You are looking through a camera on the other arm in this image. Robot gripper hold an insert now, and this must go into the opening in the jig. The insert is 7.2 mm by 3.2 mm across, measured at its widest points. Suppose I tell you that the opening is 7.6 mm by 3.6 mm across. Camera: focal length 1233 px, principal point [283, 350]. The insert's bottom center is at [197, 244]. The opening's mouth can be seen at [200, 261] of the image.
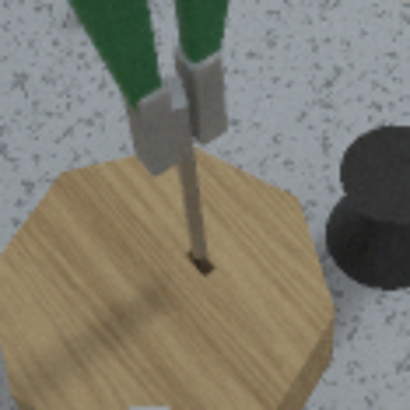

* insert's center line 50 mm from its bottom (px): [179, 121]
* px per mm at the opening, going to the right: 4.2
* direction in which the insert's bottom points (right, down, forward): [0.00, 0.39, 0.92]
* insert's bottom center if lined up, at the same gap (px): [197, 239]
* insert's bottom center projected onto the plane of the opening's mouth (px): [201, 266]

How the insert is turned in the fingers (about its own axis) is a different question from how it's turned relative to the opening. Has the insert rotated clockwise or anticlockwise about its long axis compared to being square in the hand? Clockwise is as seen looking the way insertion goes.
clockwise

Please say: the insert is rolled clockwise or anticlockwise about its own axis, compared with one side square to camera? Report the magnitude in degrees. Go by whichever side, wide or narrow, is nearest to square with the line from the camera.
Hard to tell from this view: probably between 8° clockwise and 23° anticlockwise. A closer look or another angle would help.

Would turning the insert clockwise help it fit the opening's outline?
No.

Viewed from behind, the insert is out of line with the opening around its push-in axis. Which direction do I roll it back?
Counterclockwise

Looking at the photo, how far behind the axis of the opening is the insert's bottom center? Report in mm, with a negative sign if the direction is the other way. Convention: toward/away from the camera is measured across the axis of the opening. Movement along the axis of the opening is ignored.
-1.4
